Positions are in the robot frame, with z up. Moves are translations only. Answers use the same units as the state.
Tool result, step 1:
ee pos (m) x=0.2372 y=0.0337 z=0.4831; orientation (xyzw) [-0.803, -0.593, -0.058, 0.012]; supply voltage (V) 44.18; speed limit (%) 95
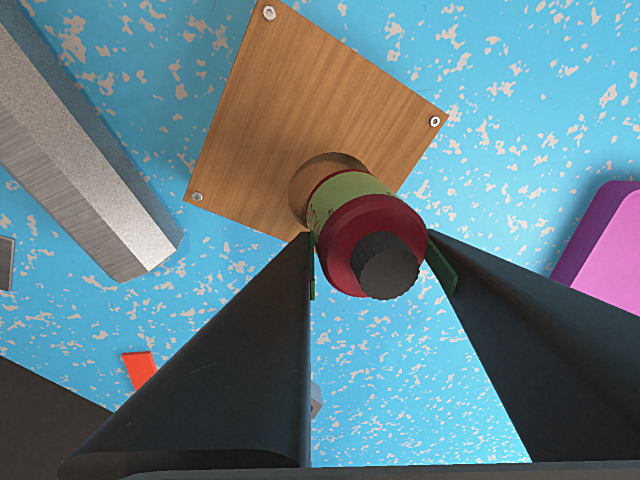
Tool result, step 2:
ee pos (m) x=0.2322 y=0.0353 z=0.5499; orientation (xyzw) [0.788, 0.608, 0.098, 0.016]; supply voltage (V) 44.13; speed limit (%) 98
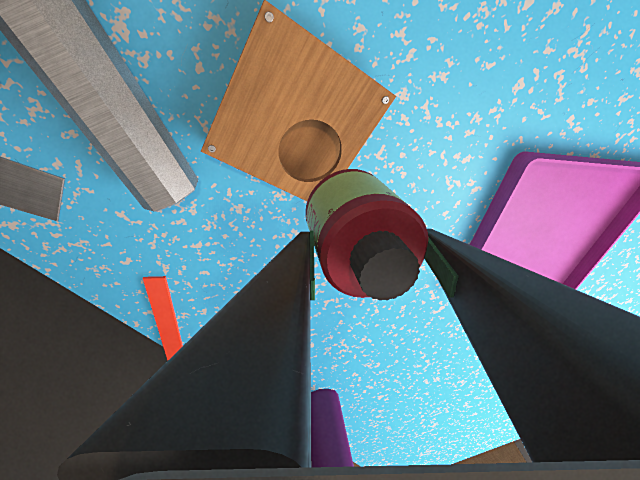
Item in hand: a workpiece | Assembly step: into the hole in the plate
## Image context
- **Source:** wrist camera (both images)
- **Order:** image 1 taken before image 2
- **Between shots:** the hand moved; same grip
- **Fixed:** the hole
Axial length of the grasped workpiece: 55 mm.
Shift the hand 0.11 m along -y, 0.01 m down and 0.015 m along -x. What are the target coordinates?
x=0.2172 y=-0.0747 z=0.5399
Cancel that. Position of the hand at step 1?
x=0.2372 y=0.0337 z=0.4831
